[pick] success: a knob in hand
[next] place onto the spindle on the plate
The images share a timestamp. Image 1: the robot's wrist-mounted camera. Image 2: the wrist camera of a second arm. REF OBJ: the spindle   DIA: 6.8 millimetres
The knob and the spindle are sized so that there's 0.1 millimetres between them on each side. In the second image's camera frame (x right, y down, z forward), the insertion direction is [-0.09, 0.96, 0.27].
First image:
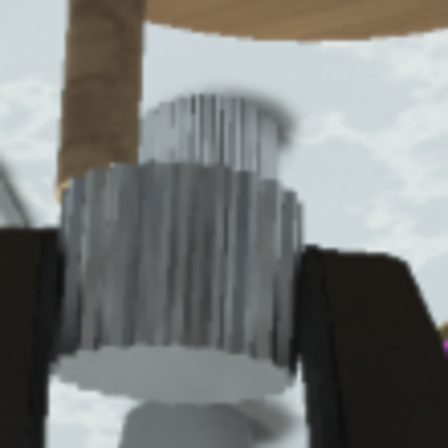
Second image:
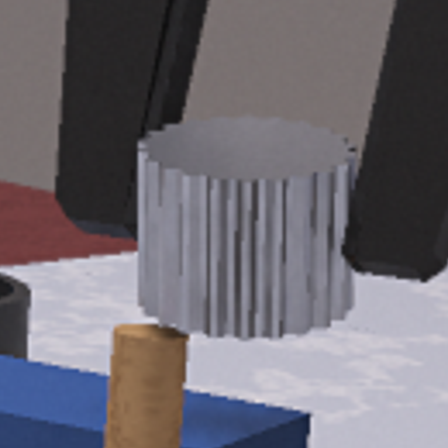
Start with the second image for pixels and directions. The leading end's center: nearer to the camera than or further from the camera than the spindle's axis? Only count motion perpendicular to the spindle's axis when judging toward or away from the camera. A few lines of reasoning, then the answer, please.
The second image: leading end at (244, 302), spindle at (151, 331)
The first image: leading end at (182, 202), spindle at (96, 197)
Let g be the gap along the axis, d the offset away from the second image's camera, and s the offset to the right in the second image
s ≈ 8.2 mm
In the second image it looks 3.3 mm out along the axis: 0.98 g + 0.19 d = 3.3
In the first image it looks 0.0 mm out along the axis: 0.87 g - 0.47 d - 0.15 s = 0.0
Solving: g = 2.9 mm, d = 2.7 mm
=> further

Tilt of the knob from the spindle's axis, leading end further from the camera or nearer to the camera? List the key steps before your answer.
If it were straight, the knob would be seen about 80° from end-on
It's seen about 70° from end-on
Its back end leans 80 - 70 = 10° nearer to the camera, so its leading end points further from the camera
=> further

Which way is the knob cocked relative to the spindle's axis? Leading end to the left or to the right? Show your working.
Leading end at (244, 302)
10 mm back along its center line: (246, 195)
If it were straight, that would be at (254, 191)
The difference has a component of 7.6 px to the left
At about 11.23 px/mm, that's 7.6 / 11.23 = 0.7 mm
Its back end leans asin(0.7 / 10) = 4° that way, so its leading end points to the right
=> right
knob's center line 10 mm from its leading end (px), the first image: (176, 322)
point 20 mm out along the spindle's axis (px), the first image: (83, 419)
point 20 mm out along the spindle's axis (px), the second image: (168, 107)
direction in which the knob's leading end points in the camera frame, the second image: [-0.03, 0.90, 0.43]
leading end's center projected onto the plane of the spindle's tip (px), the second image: (242, 333)
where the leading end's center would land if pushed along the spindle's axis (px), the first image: (183, 171)
